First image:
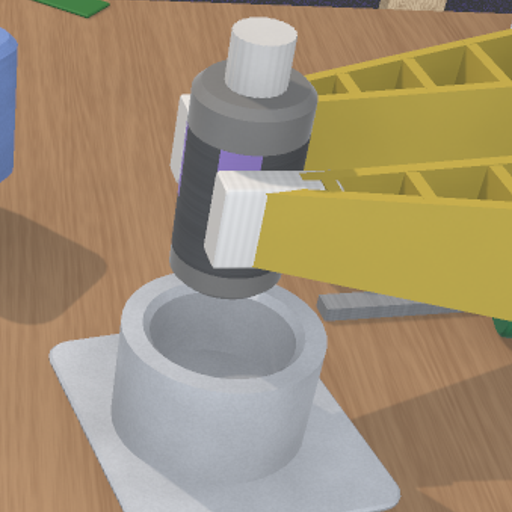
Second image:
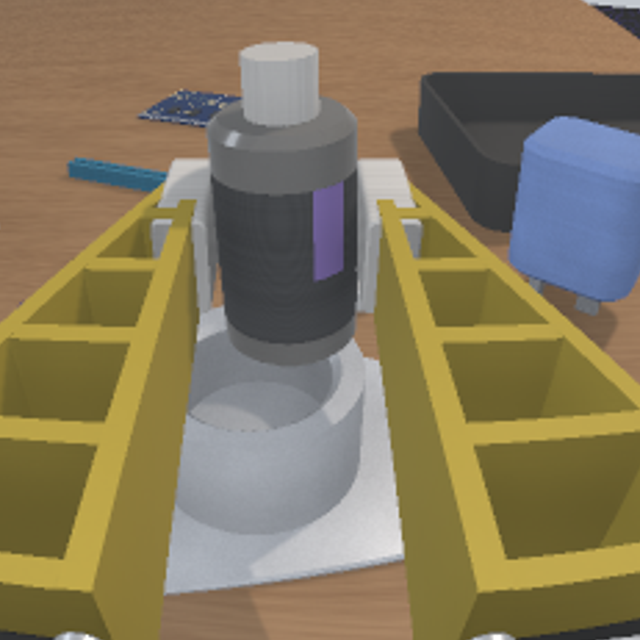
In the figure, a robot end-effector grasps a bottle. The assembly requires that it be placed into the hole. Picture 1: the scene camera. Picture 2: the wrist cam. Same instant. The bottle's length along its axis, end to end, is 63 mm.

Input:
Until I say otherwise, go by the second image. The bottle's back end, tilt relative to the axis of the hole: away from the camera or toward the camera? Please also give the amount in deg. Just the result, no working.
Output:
Away, 1°

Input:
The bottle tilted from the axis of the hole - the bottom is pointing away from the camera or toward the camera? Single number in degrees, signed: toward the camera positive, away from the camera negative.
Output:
+1

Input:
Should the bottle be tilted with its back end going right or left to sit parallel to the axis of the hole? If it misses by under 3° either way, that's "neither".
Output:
neither

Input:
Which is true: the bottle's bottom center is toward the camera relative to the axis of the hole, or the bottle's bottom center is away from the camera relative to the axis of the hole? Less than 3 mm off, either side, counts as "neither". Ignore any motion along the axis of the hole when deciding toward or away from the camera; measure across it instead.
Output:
neither

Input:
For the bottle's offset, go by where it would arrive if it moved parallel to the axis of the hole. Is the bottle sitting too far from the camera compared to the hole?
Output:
No
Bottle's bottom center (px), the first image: [224, 270]
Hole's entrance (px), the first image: [223, 328]
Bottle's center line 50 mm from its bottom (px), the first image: [255, 86]
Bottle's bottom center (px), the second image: [291, 331]
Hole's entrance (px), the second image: [252, 367]
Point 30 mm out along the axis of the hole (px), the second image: [245, 258]
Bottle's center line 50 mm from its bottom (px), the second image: [281, 117]
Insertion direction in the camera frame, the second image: [0.02, 0.88, 0.48]
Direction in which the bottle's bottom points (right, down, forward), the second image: [0.04, 0.88, 0.47]
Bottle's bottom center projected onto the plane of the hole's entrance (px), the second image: [292, 369]
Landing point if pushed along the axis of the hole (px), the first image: [217, 306]
